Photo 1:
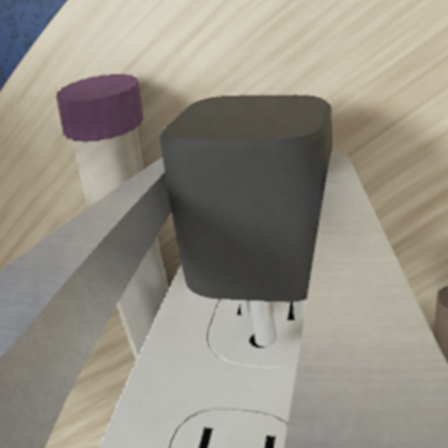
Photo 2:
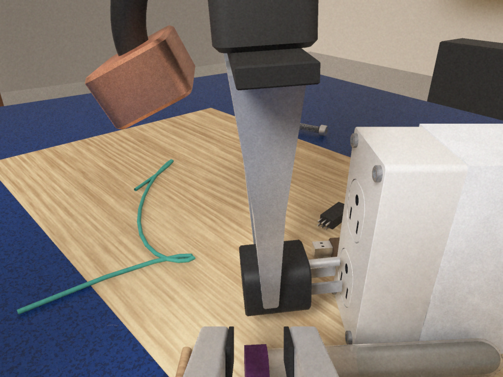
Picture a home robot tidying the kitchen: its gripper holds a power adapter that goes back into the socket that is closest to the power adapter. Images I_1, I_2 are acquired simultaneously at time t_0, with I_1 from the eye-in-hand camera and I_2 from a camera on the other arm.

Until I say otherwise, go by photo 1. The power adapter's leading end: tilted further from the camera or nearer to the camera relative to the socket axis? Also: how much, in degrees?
nearer, 4.3 degrees
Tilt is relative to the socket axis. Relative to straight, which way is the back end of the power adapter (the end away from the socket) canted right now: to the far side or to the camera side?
Far side
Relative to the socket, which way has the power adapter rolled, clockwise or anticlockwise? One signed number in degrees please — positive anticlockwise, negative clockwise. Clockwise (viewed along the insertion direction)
0.7
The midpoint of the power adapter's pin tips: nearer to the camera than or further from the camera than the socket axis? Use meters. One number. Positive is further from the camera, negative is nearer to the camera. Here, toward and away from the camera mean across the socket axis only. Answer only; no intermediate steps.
-0.0035
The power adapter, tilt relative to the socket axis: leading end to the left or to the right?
right
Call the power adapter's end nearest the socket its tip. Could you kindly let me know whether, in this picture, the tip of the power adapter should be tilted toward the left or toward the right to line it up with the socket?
The tip should be tilted toward the left.
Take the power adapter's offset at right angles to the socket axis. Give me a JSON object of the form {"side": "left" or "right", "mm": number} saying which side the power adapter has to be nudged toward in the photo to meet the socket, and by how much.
{"side": "left", "mm": 1.5}
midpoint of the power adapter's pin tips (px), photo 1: (270, 324)
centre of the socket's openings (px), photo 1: (263, 323)
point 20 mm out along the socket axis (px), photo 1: (260, 258)
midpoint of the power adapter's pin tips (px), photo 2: (339, 270)
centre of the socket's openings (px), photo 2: (345, 277)
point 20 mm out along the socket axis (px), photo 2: (306, 277)
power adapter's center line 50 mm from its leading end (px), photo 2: (243, 280)
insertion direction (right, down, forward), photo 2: [1.00, -0.01, 0.03]
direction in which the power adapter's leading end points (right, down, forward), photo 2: [0.99, -0.09, 0.06]
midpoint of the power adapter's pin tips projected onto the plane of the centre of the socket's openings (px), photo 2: (344, 270)
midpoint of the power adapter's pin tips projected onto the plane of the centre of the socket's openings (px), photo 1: (270, 333)
